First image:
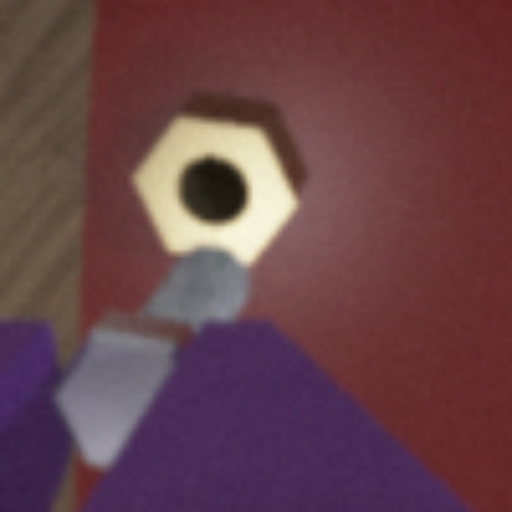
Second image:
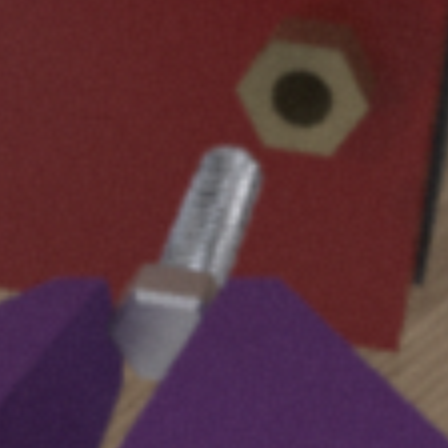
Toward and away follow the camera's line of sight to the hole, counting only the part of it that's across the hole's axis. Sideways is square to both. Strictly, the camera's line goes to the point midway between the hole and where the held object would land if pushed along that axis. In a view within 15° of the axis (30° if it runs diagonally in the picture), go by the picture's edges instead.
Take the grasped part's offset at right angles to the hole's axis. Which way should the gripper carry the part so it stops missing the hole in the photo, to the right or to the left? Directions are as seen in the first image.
It should carry it to the left.

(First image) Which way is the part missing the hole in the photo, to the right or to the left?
It's missing it to the right.

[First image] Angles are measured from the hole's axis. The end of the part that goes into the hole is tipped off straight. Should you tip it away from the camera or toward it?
toward

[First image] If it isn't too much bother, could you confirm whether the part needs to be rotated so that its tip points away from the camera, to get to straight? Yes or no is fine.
No

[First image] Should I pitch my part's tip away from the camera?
No.
